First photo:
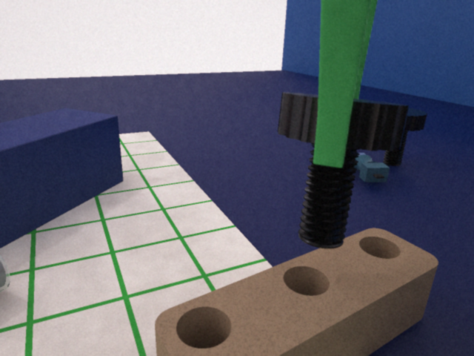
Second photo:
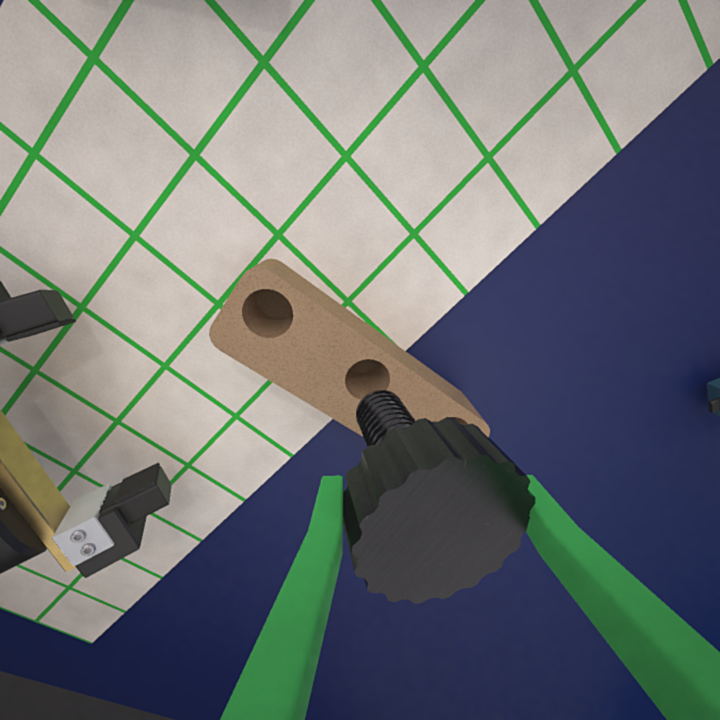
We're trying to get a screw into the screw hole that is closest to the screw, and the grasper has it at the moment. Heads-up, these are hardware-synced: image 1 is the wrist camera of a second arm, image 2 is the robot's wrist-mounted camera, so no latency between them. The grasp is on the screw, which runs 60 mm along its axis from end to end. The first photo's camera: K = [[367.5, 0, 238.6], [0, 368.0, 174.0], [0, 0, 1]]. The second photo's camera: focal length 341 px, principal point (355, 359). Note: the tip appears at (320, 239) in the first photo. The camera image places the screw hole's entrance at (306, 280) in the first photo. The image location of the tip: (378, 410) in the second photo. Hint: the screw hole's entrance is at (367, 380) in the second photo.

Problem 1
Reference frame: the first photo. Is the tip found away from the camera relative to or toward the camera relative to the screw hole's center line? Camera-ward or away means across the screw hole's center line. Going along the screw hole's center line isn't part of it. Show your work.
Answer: The first photo: tip at (320, 239), screw hole at (306, 280)
The second photo: tip at (378, 410), screw hole at (367, 380)
Let g be the gap along the axis, d the offset away from the first photo's camera, and s the offset to the right in the first photo
s ≈ 3.7 mm
In the first photo it looks 17.8 mm out along the axis: 0.8 g + 0.6 d - 0.01 s = 17.8
In the second photo it looks 1.3 mm across the axis (right is positive): 0.99 d - 0.16 s = 1.3
Solving: g = 20.9 mm, d = 1.9 mm
So: away
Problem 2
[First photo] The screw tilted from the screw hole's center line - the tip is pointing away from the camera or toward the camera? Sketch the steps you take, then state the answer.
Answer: If it were straight, the screw would be seen about 59° from end-on
It's seen about 67° from end-on
Its tail end leans 67 - 59 = 8° away from the camera, so its tip points toward the camera
So: toward
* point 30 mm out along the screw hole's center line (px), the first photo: (313, 221)
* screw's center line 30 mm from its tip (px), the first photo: (331, 172)
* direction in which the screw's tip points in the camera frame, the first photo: [-0.09, 0.96, 0.25]
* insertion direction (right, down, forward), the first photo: [-0.04, 0.92, 0.38]
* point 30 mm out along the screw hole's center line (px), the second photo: (376, 415)
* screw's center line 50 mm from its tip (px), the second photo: (431, 505)
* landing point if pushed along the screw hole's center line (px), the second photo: (372, 387)
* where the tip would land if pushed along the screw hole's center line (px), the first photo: (314, 279)
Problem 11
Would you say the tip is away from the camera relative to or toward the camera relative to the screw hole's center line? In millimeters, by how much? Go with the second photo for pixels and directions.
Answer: away, 3.9 mm
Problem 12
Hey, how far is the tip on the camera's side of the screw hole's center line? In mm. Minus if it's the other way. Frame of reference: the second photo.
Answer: -3.9
